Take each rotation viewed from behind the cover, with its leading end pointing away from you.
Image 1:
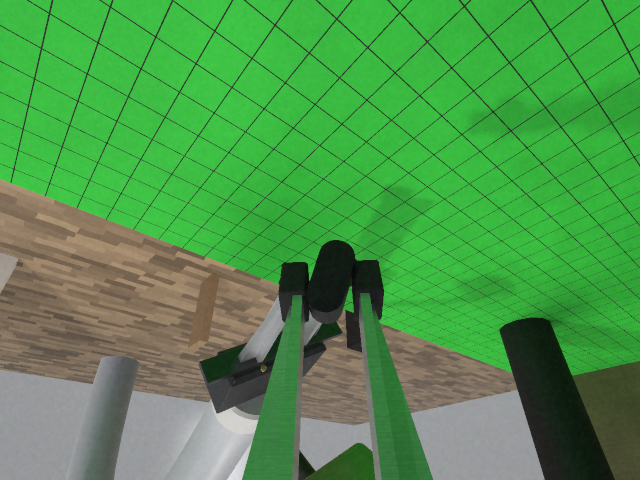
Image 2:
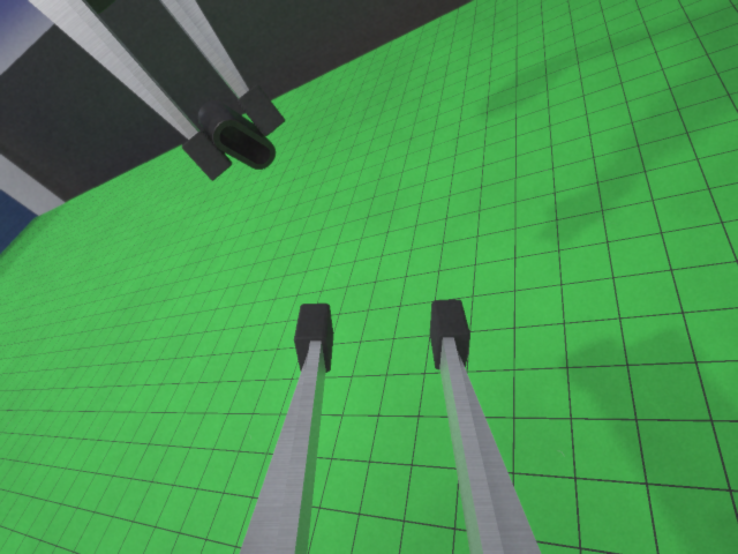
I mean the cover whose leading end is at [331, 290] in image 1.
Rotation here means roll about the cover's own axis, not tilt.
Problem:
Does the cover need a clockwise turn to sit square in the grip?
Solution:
No

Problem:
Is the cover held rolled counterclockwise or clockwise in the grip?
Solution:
Clockwise

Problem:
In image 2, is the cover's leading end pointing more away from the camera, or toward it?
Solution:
Toward
